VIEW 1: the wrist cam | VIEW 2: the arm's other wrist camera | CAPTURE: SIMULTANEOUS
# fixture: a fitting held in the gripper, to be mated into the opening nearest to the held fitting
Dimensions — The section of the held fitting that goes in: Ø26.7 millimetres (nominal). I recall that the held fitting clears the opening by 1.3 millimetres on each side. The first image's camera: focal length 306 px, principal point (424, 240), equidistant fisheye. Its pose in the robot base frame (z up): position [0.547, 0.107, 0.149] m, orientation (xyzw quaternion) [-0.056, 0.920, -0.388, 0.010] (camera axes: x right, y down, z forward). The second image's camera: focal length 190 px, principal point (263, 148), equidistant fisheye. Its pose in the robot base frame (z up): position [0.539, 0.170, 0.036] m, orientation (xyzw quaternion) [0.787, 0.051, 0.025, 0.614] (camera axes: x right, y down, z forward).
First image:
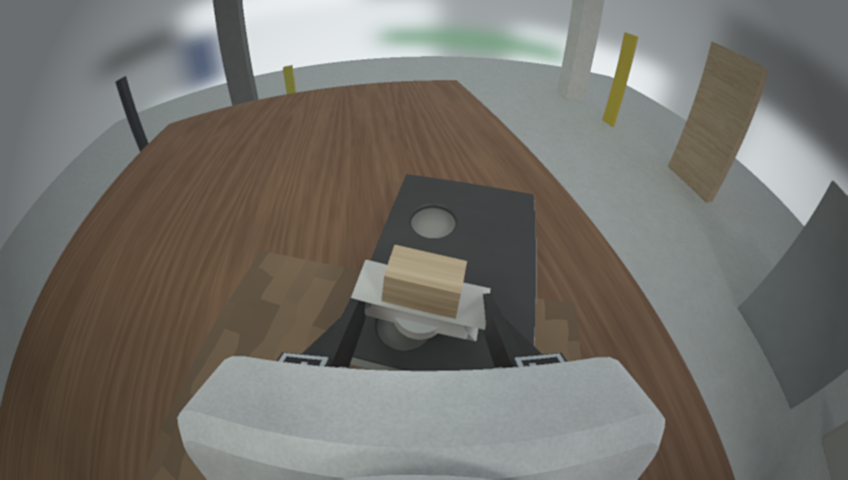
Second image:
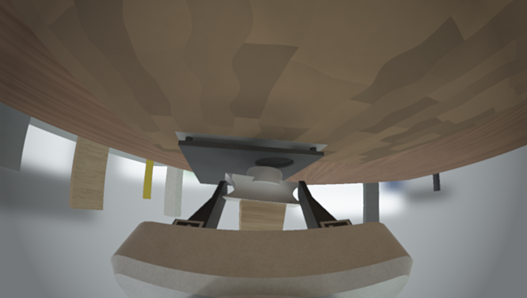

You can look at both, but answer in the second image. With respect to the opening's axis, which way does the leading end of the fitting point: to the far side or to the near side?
Far side
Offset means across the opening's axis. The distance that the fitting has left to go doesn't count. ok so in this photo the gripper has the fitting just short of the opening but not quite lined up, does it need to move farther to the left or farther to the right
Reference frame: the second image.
farther to the right
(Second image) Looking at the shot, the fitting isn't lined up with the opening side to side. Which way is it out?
Left
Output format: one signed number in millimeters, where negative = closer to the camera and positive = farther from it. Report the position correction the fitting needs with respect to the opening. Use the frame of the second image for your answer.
-1.7
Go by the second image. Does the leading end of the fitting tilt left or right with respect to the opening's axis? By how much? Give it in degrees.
Right, 4°
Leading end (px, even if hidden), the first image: (419, 314)
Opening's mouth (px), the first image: (404, 323)
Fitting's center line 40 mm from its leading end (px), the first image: (425, 276)
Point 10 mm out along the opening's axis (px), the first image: (403, 314)
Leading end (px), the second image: (264, 171)
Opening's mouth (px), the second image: (274, 163)
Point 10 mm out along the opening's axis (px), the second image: (274, 176)
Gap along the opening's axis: 6.0 mm
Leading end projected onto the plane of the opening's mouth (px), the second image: (264, 164)
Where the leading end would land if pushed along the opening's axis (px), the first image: (419, 319)
